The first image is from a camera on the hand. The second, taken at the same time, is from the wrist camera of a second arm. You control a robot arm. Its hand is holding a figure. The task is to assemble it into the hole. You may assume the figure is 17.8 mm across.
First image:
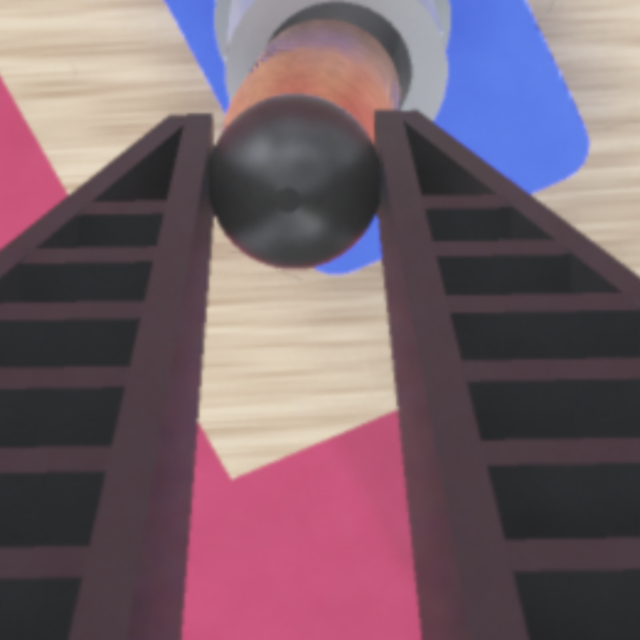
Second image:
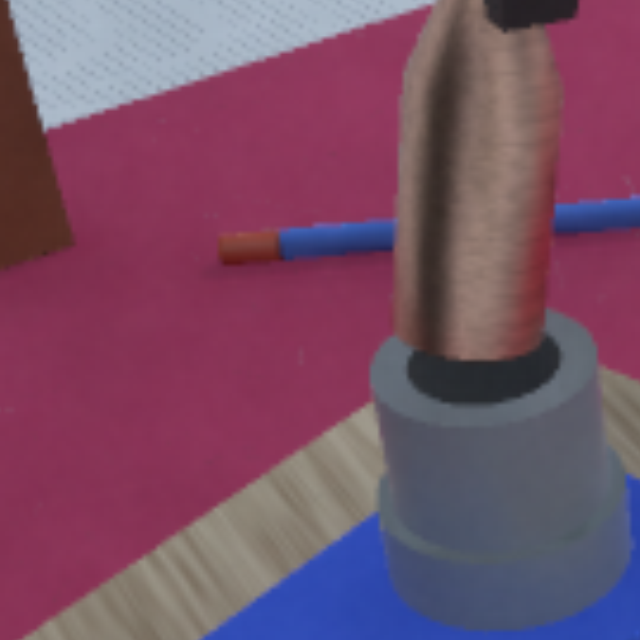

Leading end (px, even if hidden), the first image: (325, 92)
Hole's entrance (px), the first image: (336, 72)
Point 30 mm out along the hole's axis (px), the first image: (344, 179)
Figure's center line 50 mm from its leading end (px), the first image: (294, 180)
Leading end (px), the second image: (467, 333)
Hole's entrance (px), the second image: (484, 362)
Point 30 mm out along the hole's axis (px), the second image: (452, 133)
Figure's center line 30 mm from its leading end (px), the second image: (483, 84)
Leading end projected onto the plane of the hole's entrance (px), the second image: (471, 359)
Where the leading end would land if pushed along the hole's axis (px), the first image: (324, 81)
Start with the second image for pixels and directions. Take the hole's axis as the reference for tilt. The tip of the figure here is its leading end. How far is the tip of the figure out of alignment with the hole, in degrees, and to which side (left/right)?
11 degrees, left
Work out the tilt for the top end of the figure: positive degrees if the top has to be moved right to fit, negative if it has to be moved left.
-11°
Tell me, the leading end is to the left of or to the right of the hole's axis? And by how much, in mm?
Left, 1.5 mm
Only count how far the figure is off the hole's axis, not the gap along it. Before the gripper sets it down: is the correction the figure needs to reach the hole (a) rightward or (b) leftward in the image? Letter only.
a
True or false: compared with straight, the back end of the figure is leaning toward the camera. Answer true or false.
false
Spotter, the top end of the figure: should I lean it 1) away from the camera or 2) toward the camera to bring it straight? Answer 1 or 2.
2
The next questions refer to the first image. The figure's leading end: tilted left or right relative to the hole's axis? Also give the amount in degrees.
Right, 4°
